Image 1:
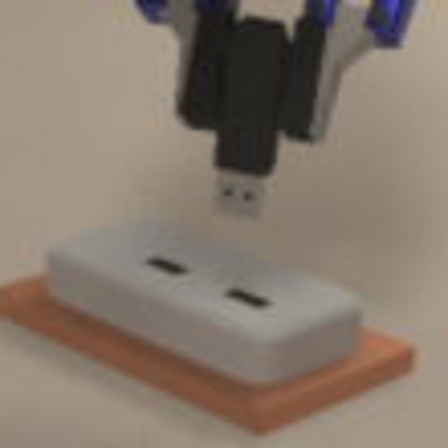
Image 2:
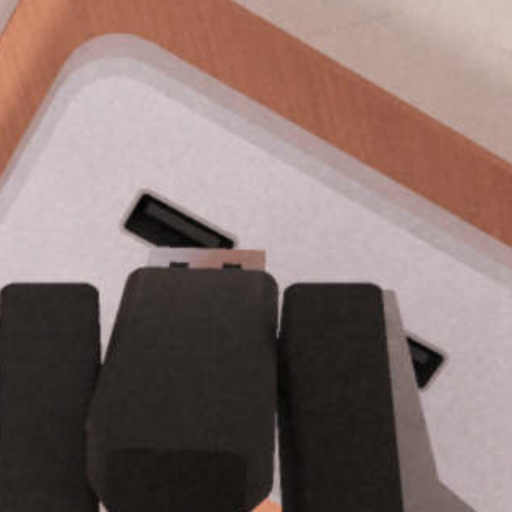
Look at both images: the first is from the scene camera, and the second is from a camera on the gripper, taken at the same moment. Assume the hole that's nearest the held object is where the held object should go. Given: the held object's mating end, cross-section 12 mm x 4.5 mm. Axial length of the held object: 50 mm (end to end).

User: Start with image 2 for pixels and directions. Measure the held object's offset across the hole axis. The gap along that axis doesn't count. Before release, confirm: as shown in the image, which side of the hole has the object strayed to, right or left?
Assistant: Right

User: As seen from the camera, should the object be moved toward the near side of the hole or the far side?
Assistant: far

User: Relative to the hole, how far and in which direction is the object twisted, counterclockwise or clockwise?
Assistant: It's twisted 29.9° counterclockwise.

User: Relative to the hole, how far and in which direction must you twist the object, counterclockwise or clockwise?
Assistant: Twist it 29.9° clockwise.

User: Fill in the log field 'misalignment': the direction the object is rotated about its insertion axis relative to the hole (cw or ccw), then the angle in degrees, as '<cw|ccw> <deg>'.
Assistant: ccw 29.9

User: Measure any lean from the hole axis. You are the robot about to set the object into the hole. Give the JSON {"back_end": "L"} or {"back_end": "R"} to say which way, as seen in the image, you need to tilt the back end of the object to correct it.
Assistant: {"back_end": "R"}

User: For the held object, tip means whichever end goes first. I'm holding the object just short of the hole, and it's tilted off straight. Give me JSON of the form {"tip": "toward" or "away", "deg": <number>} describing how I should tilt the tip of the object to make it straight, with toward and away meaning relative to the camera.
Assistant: {"tip": "toward", "deg": 2.6}

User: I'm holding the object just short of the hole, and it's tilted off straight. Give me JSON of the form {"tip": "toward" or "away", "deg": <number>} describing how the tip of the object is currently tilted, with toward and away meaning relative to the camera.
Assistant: {"tip": "away", "deg": 2.6}

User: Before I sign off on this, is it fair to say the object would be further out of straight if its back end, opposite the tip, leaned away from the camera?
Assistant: No
